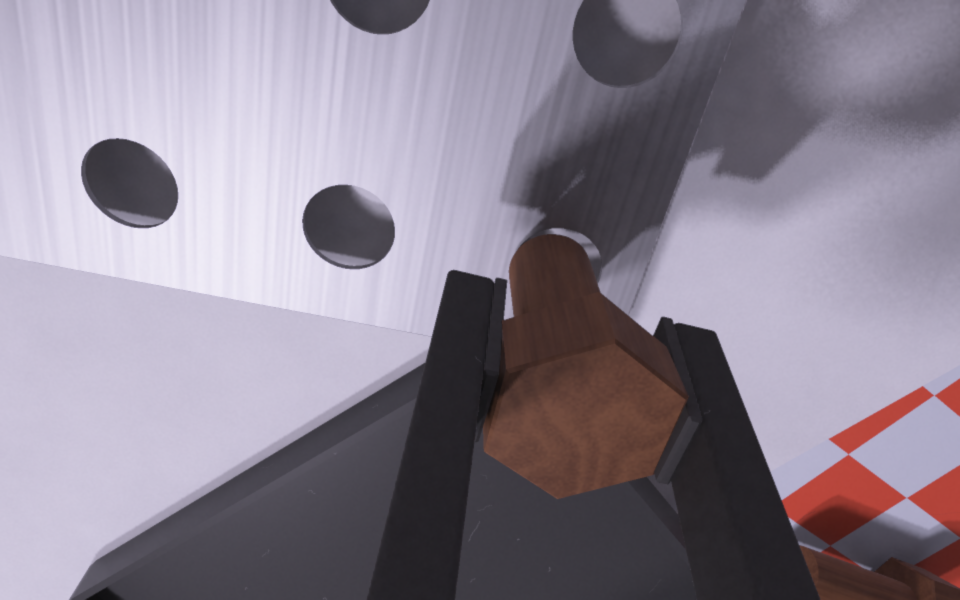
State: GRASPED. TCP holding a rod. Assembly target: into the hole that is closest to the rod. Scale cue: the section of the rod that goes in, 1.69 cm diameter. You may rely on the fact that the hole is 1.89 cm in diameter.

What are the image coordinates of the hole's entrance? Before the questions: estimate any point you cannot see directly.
(556, 269)
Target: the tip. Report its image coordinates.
(549, 271)
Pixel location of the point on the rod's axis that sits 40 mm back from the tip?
(576, 392)
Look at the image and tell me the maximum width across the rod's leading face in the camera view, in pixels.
82 px
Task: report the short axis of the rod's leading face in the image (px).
71 px
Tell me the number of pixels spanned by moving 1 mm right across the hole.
4.8
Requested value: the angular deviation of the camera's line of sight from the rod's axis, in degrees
28.9°
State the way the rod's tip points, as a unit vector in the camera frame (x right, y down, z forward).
[-0.02, -0.51, 0.86]
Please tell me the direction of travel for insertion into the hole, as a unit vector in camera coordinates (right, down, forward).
[0.03, -0.51, 0.86]
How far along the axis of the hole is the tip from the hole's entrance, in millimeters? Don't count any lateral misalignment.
1.6 mm
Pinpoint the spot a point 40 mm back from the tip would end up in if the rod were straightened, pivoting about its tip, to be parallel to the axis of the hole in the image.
(563, 393)
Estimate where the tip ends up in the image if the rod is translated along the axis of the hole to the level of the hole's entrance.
(549, 267)
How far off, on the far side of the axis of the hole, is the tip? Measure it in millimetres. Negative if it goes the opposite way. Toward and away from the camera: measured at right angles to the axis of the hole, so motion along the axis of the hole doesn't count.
-0.7
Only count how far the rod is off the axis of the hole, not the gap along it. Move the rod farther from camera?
Yes
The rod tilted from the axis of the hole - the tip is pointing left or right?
Left
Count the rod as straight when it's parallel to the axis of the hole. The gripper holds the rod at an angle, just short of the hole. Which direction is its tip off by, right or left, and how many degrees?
Left, 3.0 degrees
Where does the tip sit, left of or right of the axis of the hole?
Left
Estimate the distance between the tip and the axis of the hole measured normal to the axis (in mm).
1.6 mm
